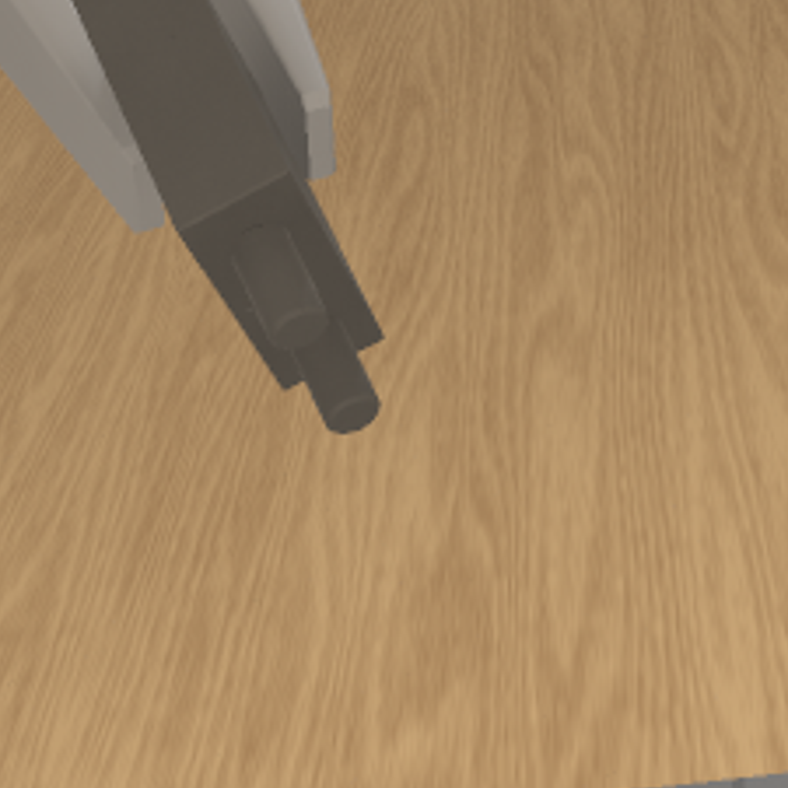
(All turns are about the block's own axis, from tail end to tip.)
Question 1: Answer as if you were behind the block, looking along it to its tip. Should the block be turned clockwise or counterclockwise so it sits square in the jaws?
counterclockwise
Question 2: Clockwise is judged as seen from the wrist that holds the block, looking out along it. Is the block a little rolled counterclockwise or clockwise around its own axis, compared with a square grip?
clockwise
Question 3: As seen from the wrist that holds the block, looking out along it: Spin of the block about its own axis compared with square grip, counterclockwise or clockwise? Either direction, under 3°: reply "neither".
clockwise
